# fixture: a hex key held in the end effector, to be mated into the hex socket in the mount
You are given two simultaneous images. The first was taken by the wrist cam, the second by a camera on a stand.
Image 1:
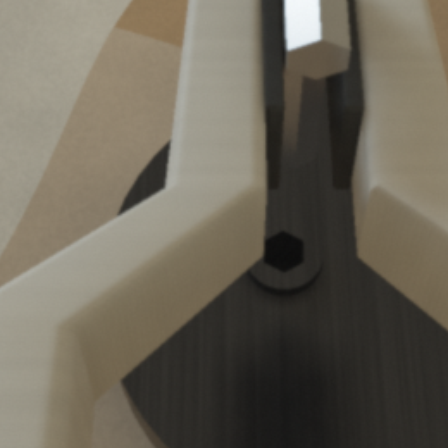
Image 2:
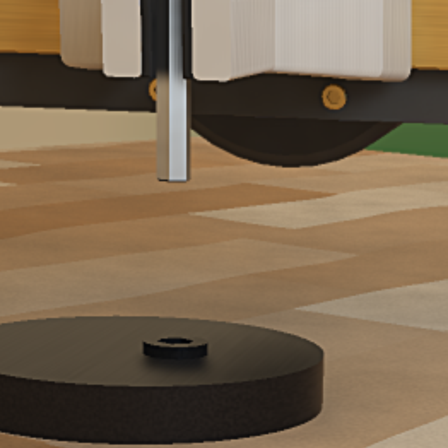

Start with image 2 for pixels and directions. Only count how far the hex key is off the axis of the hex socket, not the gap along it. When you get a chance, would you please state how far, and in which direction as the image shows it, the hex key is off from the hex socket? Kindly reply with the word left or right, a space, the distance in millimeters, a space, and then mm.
left 0.7 mm

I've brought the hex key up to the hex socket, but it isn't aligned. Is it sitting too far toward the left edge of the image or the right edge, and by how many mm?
The left edge, 0.7 mm
